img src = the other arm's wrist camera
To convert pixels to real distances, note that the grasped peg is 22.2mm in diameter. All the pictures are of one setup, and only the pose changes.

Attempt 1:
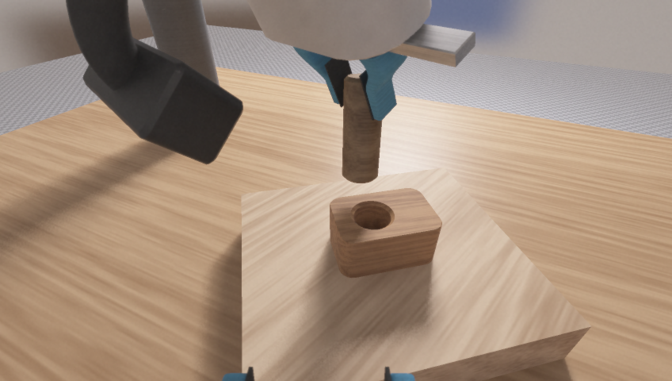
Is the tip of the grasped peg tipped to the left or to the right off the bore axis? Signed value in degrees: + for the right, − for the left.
+1
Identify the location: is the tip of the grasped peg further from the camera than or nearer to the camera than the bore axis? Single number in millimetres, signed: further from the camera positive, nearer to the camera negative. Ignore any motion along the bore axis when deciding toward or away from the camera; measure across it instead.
+17
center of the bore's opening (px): (372, 214)
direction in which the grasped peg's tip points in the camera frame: [-0.01, 0.89, 0.46]

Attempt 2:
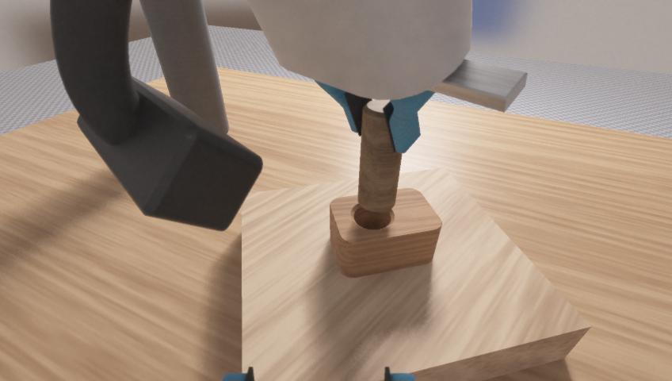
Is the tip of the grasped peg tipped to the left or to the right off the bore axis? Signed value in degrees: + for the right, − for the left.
0
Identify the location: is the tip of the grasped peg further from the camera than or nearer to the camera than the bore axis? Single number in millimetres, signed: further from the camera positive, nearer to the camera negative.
+2
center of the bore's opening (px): (372, 214)
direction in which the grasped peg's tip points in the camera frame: [-0.01, 0.82, 0.58]

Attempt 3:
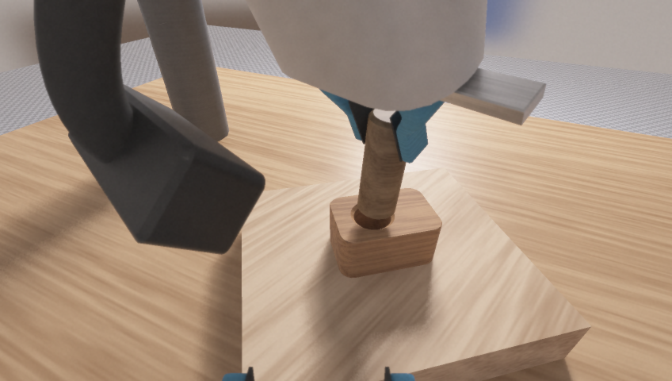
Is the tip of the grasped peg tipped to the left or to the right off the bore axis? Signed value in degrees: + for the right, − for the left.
-3
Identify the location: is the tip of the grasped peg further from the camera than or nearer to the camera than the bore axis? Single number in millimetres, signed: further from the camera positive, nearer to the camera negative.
-2
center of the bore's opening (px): (372, 214)
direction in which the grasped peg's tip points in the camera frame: [-0.06, 0.77, 0.63]
